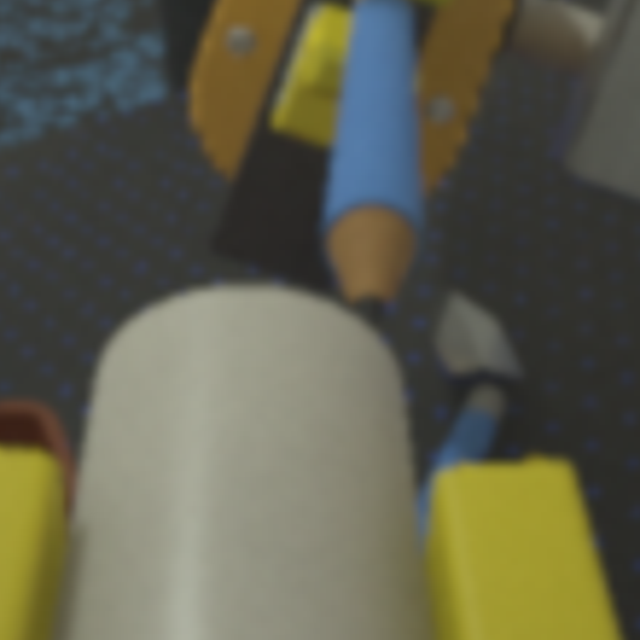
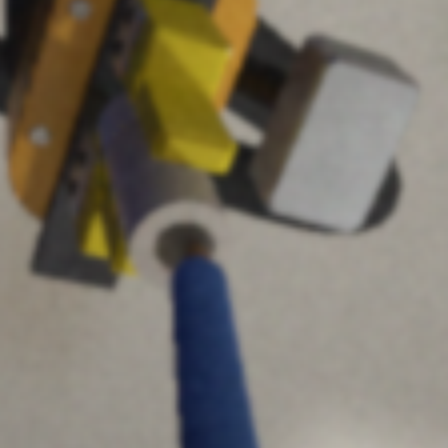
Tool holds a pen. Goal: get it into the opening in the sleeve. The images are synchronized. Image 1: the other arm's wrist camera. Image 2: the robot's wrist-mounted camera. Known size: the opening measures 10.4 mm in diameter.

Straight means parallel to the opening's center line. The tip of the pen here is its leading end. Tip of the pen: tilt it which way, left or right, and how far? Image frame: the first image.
5° to the right
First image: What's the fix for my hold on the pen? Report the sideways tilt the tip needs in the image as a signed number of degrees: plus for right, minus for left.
5°
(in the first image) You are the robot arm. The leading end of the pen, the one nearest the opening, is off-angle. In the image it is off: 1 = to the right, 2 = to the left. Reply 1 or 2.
2
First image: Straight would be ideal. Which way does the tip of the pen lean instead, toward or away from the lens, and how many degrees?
Toward the lens, 12°
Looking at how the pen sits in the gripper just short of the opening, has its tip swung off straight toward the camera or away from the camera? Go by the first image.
Its tip has swung 12° toward the camera.
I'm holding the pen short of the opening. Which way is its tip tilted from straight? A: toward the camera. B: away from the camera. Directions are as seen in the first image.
A
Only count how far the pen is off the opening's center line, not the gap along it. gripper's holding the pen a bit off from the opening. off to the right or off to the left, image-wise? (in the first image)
to the right
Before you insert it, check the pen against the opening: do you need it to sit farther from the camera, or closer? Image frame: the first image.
Closer
